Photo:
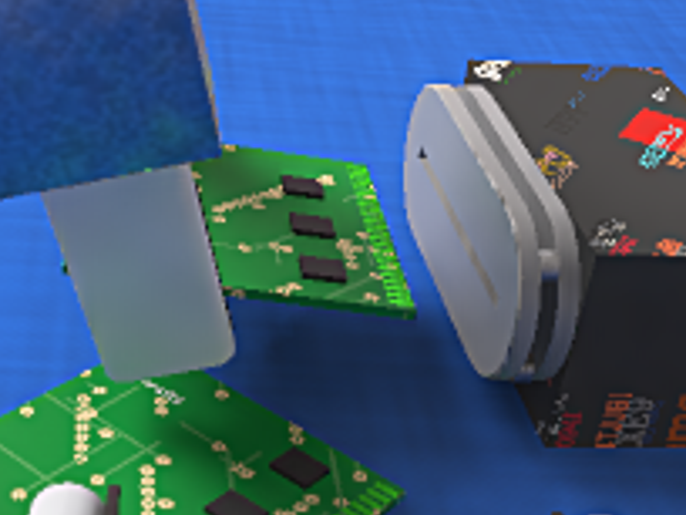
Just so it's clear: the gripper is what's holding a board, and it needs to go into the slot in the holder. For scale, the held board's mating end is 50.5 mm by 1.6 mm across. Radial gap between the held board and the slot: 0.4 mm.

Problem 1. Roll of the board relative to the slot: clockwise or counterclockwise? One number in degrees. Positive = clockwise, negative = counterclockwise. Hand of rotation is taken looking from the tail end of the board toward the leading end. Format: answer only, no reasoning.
-2

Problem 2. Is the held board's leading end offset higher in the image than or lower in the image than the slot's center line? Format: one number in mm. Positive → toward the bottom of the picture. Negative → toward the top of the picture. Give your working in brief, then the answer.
Leading end at [388, 234], slot at [454, 220]
Gap along the axis ≈ 12.5 mm
Pushed straight in, it lands at [463, 236]
Its miss has a component of 16.1 px toward the bottom of the picture
Scale that way ≈ 6.08 px/mm
Offset = 16.1 / 6.08 = 2.6 mm
Final answer: 2.6

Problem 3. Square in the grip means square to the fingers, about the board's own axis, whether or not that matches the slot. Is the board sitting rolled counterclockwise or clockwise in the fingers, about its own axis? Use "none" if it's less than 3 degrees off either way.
counterclockwise

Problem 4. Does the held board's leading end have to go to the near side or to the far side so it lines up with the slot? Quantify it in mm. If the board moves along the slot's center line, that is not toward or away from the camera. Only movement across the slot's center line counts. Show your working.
Leading end at [388, 234], slot at [454, 220]
Gap along the axis ≈ 12.5 mm
Pushed straight in, it lands at [463, 236]
Its miss has a component of 8.8 px to the near side
Scale that way ≈ 1.87 px/mm
Offset = 8.8 / 1.87 = 4.7 mm
Final answer: far side, 4.7 mm

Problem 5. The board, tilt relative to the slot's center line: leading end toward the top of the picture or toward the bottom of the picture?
down

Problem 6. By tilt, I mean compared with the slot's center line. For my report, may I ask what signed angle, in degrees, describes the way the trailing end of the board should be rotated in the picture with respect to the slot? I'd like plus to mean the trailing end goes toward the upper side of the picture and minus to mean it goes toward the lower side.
-6°

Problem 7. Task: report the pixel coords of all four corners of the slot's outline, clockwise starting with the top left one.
[420, 146], [498, 296], [495, 309], [418, 157]

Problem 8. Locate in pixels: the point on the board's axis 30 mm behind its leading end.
[206, 209]

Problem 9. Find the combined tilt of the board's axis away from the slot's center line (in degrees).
6 degrees
